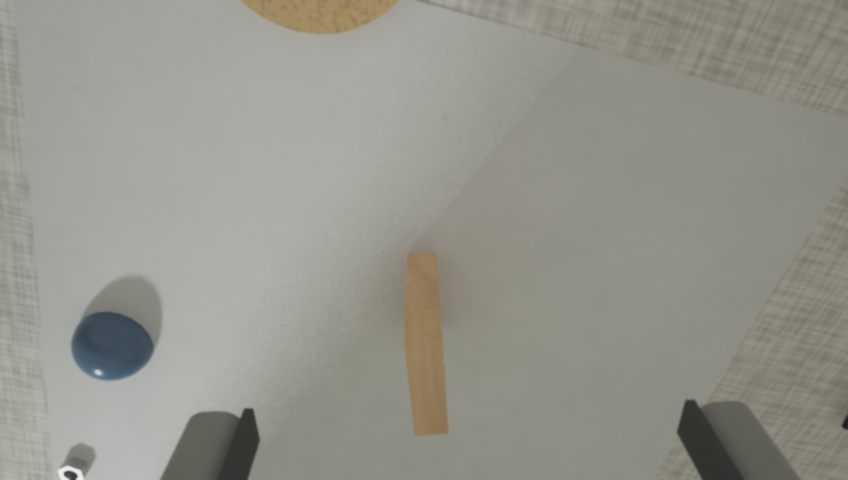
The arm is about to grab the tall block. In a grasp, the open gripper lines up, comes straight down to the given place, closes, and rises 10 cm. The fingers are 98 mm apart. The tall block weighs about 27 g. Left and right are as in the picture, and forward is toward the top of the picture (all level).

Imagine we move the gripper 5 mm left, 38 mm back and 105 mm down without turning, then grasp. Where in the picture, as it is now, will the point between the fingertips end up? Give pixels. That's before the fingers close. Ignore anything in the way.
[433, 301]

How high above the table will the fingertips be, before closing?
32 mm

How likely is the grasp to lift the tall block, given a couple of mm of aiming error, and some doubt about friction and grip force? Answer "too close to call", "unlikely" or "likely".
likely

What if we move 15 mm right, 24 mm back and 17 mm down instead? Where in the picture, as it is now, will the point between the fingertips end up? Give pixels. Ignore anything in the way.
[514, 436]

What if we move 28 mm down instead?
[460, 344]

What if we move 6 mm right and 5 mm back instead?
[493, 434]

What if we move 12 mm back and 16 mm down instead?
[462, 407]

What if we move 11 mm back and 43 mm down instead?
[456, 342]

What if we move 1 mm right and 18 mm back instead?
[470, 472]
